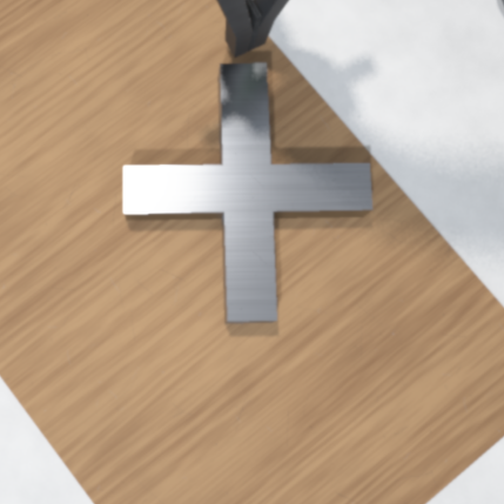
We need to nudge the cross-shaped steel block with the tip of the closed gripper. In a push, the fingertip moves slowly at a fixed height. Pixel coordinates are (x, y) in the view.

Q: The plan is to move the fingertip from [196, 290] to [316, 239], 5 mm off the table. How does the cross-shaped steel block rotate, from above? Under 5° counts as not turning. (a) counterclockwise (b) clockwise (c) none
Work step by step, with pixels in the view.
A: In the view, it goes mostly right.
The center of mass is at [245, 192].
The push's line passes below the center of mass.
Pushing right, below the center of mass, turns it counterclockwise.
Answer: a
